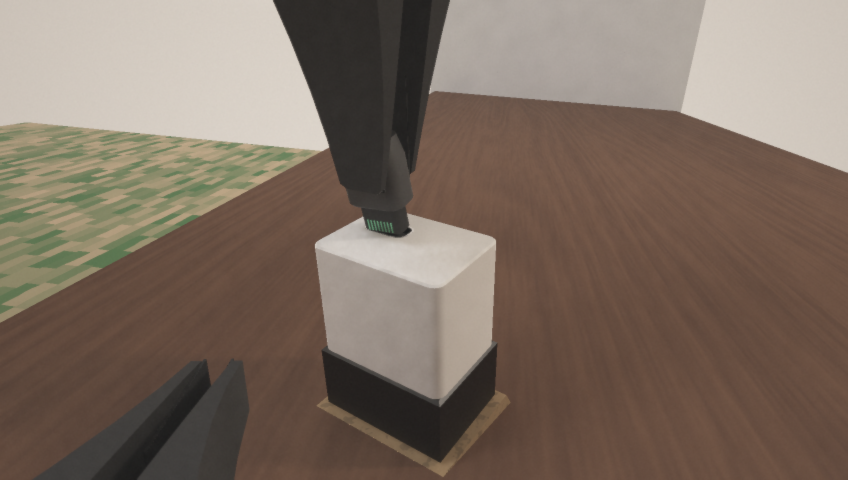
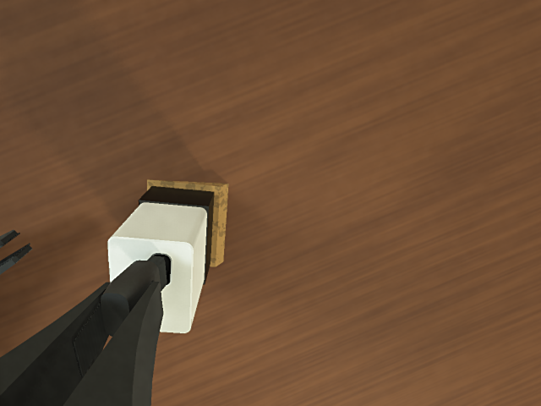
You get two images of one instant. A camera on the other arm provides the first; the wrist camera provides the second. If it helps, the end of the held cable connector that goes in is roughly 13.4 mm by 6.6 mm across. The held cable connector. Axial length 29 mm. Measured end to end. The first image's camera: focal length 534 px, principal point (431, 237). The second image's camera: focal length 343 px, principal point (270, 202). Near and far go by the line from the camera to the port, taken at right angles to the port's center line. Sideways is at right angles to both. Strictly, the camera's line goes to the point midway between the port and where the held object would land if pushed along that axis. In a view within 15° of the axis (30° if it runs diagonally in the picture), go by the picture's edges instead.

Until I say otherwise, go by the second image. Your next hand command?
Swing the held cable connector's rear end 10° to the right, pivoting on its tip. Twist it 6° clockwise, as seen from its rear end. Move the held cable connector 0.7 mm to the right. Then slide it straight in.
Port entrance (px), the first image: (389, 228)
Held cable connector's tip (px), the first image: (387, 226)
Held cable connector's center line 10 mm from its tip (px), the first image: (380, 197)
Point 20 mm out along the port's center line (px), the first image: (385, 164)
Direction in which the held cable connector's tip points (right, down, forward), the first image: [0.15, 0.82, 0.54]
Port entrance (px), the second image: (161, 270)
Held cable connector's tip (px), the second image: (158, 271)
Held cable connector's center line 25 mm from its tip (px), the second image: (123, 308)
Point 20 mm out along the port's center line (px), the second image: (145, 301)
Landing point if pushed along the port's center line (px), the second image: (158, 270)
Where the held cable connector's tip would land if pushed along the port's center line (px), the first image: (387, 229)

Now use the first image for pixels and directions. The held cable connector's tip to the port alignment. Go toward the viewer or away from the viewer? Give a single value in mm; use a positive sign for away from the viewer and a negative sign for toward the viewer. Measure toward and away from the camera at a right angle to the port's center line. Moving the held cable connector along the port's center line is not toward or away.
+0.7

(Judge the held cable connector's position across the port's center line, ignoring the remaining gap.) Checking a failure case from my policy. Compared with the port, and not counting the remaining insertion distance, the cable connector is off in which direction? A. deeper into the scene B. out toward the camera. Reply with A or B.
B
